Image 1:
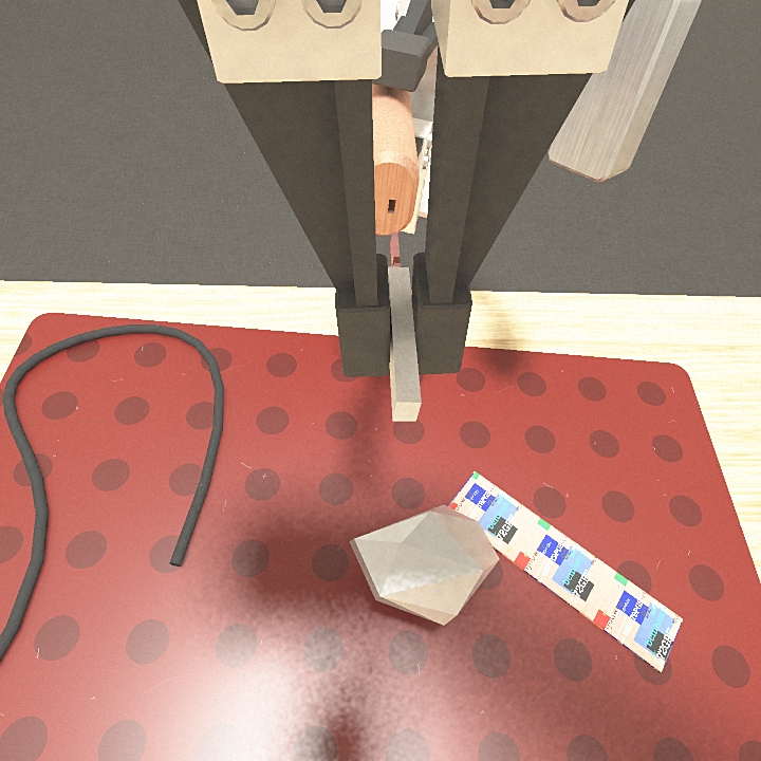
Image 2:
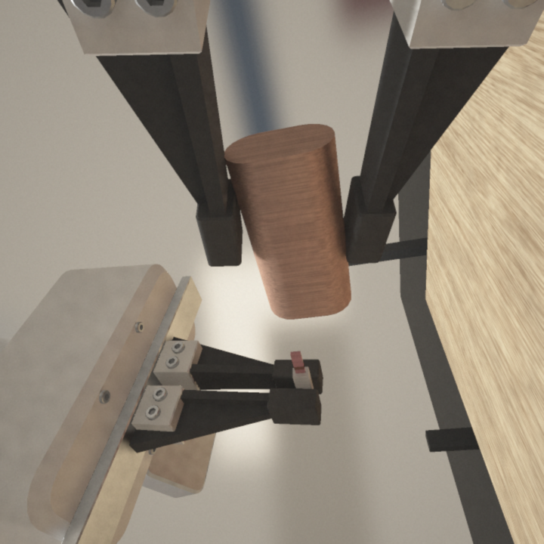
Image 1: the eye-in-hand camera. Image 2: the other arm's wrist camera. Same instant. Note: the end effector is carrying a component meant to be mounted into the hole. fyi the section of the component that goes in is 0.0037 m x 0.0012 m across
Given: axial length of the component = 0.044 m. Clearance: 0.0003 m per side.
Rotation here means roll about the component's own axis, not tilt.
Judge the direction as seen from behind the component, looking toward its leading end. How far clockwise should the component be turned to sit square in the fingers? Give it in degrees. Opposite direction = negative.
-6
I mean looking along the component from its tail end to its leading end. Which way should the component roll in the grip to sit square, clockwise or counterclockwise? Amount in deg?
Counterclockwise, 6°
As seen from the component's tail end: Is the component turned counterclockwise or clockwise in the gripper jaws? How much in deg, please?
Clockwise, 6°
